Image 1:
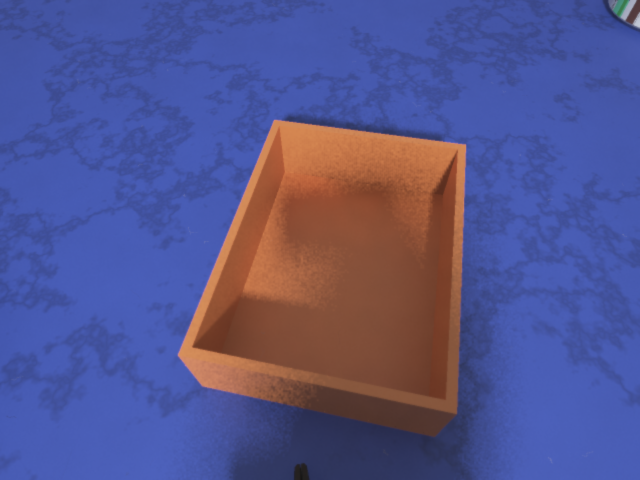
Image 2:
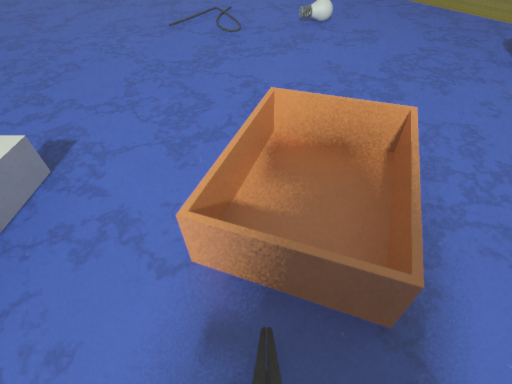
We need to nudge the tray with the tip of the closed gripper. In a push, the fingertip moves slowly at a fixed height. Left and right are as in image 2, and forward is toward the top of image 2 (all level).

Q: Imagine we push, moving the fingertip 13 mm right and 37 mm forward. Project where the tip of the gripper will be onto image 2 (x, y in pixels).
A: (290, 257)

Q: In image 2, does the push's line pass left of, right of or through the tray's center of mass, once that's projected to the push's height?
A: Through it

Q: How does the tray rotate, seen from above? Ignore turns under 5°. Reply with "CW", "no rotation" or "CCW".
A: no rotation
